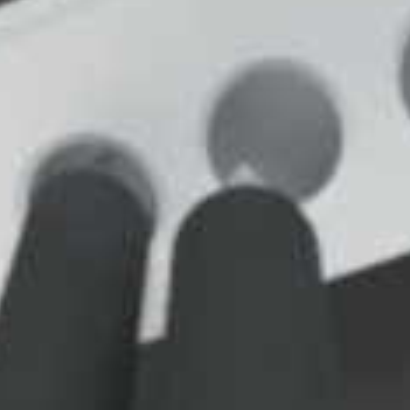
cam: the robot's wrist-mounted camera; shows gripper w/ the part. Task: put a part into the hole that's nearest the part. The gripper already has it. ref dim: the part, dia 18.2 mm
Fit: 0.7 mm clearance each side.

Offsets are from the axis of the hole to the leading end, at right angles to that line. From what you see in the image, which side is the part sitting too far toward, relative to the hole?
The left

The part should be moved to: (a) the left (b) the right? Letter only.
b

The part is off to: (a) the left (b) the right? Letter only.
a
